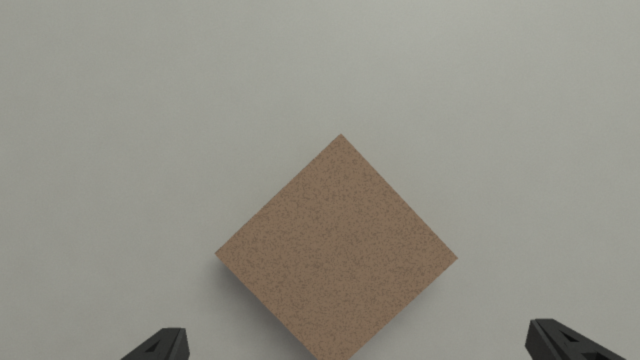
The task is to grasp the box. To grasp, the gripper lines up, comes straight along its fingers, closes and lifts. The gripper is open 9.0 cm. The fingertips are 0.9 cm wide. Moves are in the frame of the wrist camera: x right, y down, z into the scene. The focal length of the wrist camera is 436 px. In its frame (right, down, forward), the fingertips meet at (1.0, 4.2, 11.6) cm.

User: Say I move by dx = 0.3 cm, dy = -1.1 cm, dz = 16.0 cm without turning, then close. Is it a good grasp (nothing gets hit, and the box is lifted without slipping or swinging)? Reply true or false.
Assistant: false

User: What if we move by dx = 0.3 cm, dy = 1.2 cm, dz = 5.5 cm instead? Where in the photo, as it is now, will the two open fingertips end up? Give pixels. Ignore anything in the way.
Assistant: (238, 319) and (468, 313)

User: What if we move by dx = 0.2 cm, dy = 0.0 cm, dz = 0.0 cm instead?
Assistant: (197, 340) and (536, 332)
